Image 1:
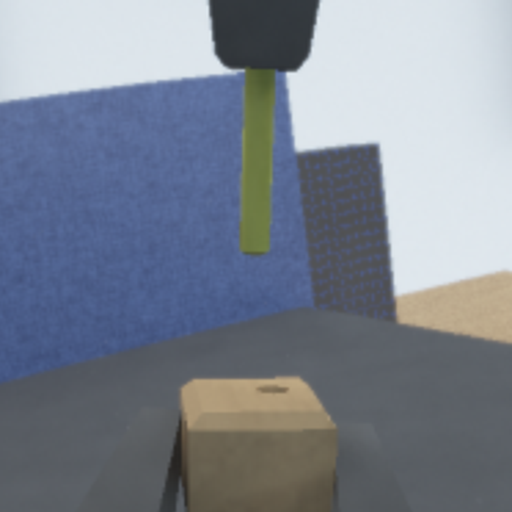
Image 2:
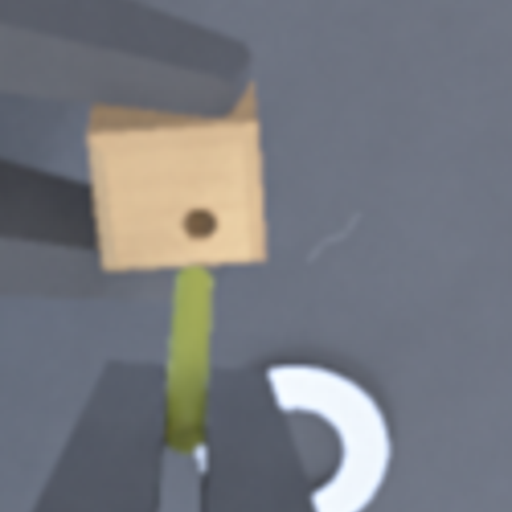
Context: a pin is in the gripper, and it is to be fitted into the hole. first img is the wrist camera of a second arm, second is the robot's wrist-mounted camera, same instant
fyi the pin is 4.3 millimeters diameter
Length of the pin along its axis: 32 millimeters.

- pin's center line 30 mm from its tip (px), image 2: (184, 427)
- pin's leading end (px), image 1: (254, 253)

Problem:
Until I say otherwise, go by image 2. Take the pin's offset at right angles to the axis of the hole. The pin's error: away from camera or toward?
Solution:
Toward the camera.

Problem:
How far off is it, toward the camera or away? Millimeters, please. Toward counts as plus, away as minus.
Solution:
+3 mm
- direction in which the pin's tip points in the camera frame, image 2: [0.01, -0.55, 0.83]
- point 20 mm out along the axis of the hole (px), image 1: (277, 253)
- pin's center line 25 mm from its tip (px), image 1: (260, 76)
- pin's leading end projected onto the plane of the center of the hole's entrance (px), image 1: (250, 390)
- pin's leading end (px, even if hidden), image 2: (194, 279)
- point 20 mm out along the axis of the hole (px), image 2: (200, 303)
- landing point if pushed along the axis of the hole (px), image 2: (194, 202)

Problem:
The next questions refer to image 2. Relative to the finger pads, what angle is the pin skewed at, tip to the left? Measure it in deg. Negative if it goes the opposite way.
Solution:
0
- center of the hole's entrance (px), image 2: (199, 224)
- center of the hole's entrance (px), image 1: (272, 389)

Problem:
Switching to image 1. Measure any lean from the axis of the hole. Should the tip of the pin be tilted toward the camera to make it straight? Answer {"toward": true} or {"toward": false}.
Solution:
{"toward": true}

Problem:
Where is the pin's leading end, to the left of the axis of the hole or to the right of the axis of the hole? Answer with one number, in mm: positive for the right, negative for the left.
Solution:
-3

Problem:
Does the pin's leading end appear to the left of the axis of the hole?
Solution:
yes
